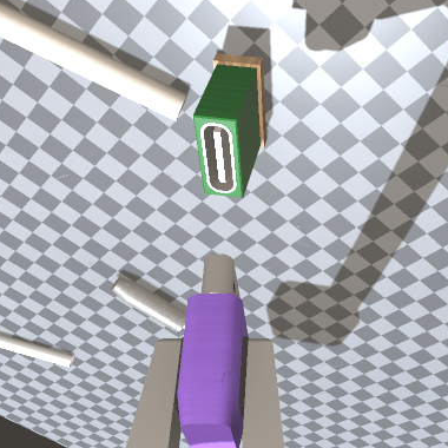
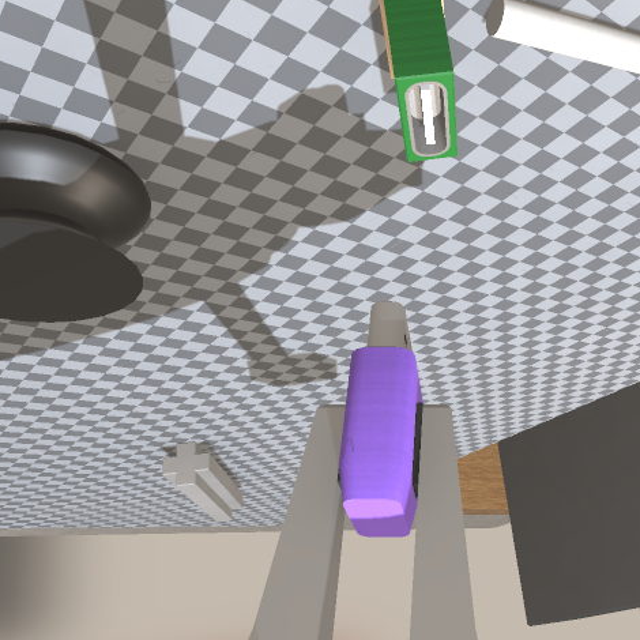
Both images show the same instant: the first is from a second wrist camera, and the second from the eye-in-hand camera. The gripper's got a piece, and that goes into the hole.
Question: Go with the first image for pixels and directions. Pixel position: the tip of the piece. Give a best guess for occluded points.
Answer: [223, 280]
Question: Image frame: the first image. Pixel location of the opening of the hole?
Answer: [219, 159]
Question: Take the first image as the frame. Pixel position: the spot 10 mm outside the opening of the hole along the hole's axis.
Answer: [210, 182]
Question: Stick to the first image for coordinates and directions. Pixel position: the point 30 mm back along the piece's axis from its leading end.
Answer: [213, 406]
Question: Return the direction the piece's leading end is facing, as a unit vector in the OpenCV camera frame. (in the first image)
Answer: [0.00, -0.85, 0.53]
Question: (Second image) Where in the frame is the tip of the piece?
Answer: [393, 332]
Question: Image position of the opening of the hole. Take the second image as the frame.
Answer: [428, 121]
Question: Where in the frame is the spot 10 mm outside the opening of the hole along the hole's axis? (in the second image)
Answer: [434, 159]
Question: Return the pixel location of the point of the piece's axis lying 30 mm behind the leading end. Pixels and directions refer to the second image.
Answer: [381, 478]
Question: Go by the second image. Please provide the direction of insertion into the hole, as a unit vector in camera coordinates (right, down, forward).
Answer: [-0.16, -0.91, 0.38]
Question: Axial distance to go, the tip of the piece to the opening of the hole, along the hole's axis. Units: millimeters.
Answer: 46.4 mm
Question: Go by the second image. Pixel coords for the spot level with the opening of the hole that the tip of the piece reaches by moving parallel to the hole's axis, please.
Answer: [370, 139]
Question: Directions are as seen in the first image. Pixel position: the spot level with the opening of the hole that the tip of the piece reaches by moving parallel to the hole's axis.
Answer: [264, 154]
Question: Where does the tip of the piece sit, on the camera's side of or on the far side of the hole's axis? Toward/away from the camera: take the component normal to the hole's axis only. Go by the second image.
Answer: far side
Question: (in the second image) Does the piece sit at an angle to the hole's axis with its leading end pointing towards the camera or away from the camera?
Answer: away
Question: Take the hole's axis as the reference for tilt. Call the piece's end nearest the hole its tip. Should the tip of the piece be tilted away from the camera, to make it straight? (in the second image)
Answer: No
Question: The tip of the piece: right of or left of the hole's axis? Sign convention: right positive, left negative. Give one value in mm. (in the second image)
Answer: -12.9
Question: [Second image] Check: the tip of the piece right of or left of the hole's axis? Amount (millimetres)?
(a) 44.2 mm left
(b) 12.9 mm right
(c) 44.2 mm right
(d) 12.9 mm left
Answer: d
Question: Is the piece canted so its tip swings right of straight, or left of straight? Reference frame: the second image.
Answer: Right
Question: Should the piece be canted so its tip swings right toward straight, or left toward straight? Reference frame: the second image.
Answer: Left
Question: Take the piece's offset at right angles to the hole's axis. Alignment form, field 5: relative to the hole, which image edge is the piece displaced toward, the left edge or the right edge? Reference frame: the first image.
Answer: Right edge
